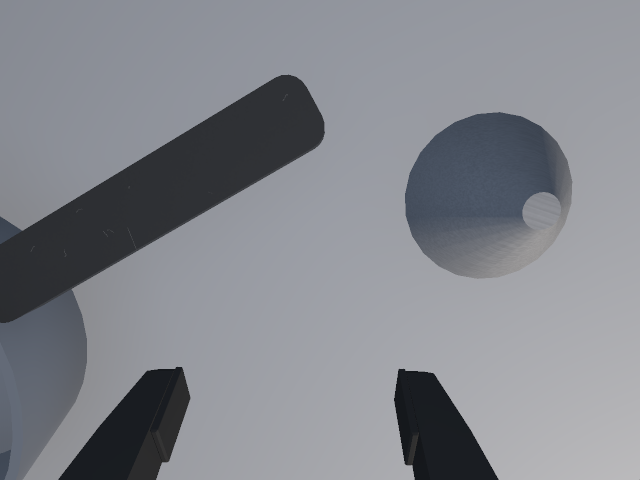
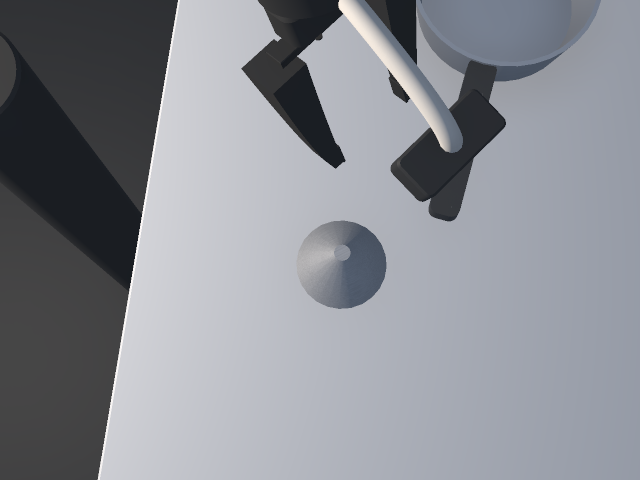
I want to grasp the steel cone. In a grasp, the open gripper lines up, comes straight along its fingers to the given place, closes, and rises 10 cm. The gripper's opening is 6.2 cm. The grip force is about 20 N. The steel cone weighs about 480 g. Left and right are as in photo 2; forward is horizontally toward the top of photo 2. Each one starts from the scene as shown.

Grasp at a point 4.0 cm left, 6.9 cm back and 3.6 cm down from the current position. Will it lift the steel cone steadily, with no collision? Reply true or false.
false

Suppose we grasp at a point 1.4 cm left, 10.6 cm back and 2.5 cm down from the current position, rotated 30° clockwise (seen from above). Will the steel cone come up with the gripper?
No
